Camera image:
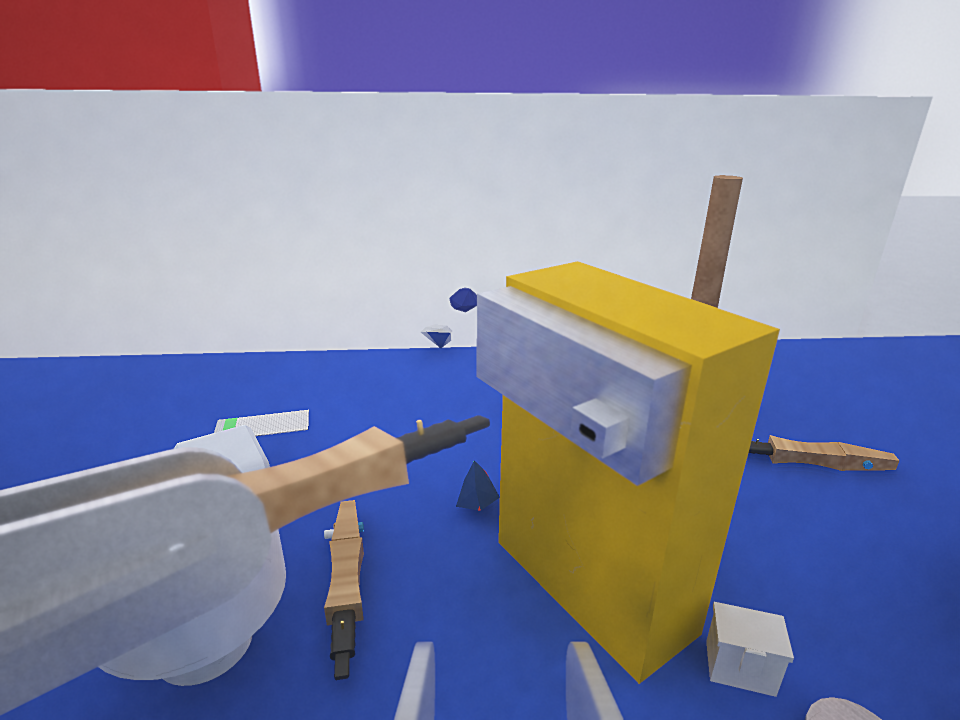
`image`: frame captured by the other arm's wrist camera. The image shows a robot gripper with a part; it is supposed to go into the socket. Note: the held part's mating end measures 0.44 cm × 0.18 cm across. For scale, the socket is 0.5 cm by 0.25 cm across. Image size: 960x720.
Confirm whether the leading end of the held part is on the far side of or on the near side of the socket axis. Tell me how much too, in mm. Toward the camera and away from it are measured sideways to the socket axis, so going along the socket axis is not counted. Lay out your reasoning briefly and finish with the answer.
Tip at (484, 420), socket at (587, 432)
Gap along the axis ≈ 23.5 mm
Pushed straight in, it lands at (564, 391)
Its miss has a component of 5.8 px to the far side
Scale that way ≈ 2.62 px/mm
Offset = 5.8 / 2.62 = 2.2 mm
So: far side, 2.2 mm
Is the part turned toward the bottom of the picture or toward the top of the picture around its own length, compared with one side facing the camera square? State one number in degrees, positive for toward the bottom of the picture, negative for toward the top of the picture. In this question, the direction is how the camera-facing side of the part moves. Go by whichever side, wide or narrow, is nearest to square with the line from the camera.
25
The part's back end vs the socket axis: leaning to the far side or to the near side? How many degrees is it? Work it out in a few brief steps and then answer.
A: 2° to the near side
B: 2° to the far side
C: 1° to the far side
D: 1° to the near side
If it were straight, the part would be seen about 60° from end-on
It's seen about 58° from end-on
Its back end leans 60 - 58 = 2° to the near side, so its tip points to the far side
So: A
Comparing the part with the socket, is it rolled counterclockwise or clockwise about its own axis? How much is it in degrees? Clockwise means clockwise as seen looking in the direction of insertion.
counterclockwise, 12°
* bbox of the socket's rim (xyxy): [579, 424, 595, 440]
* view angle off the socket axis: 51°
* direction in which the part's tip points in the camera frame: [0.80, -0.23, 0.55]
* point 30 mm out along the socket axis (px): (483, 476)
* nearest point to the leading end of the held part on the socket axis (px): (507, 466)
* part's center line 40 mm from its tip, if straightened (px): (307, 485)
